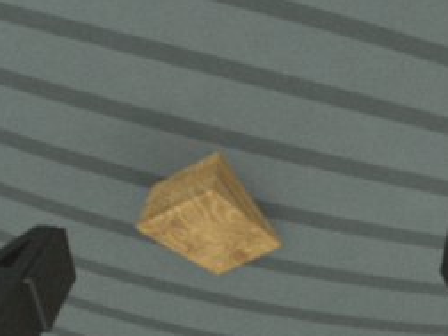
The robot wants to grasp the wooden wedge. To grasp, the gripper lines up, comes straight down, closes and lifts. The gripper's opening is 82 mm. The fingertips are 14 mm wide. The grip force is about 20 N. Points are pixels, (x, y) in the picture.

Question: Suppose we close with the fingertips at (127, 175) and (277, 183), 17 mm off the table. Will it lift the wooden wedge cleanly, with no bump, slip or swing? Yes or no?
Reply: No
